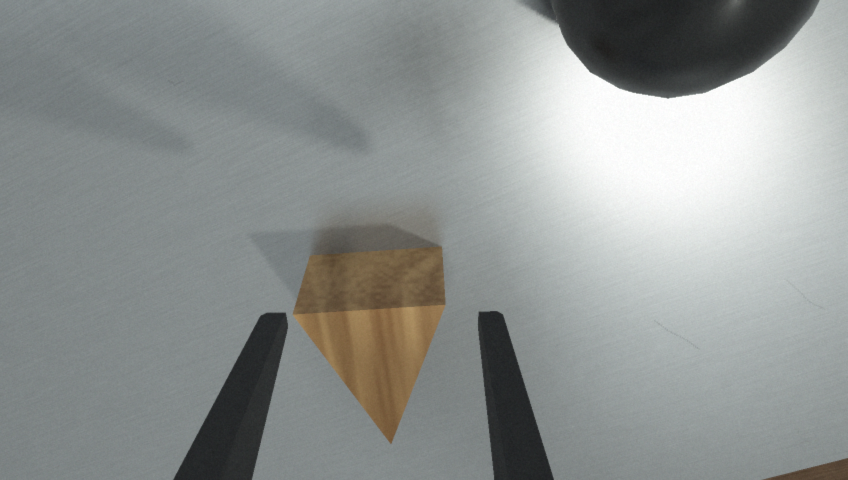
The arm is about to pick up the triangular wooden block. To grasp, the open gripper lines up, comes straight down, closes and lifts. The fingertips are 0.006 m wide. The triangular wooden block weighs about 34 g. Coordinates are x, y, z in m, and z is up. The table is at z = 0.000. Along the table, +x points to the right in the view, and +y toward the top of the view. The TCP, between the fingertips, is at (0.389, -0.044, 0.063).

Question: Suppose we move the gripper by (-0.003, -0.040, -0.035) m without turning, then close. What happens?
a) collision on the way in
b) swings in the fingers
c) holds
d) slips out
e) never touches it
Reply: c

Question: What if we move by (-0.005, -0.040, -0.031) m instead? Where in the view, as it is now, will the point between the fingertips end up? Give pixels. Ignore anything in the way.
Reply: (376, 349)

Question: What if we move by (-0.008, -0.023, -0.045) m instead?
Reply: (369, 284)
